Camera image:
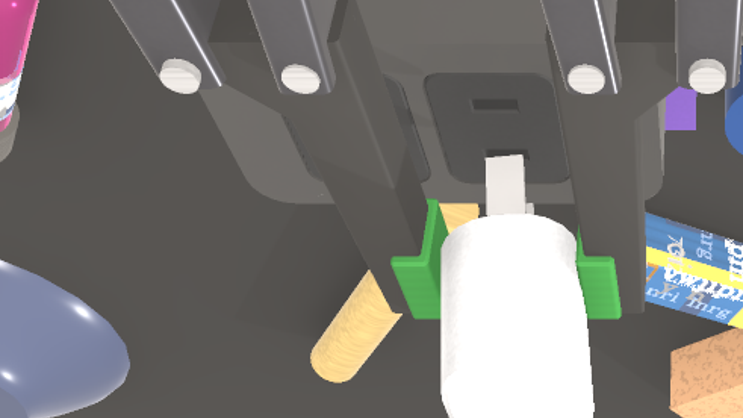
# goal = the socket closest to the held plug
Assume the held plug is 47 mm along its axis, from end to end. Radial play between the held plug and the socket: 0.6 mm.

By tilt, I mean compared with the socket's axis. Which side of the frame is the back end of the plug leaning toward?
Right
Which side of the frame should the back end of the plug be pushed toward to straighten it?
Left
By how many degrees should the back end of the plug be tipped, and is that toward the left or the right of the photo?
7°, toward the left.
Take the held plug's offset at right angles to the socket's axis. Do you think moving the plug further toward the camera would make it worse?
No
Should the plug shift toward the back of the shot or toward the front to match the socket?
Toward the front
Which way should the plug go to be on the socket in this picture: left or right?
left
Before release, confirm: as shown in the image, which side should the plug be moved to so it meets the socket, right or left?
Left
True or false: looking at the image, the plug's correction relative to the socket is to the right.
False
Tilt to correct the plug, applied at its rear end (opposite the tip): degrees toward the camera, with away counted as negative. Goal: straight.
-3°
